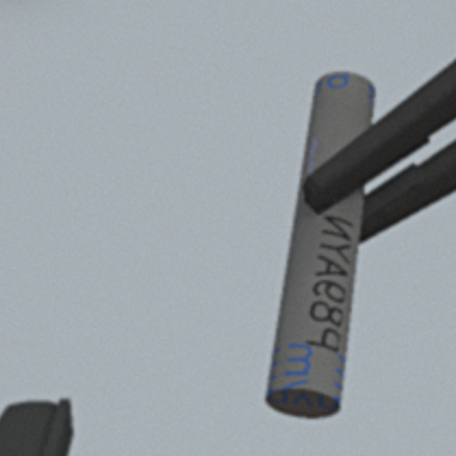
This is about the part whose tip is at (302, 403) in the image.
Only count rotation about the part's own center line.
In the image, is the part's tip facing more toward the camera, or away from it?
Toward
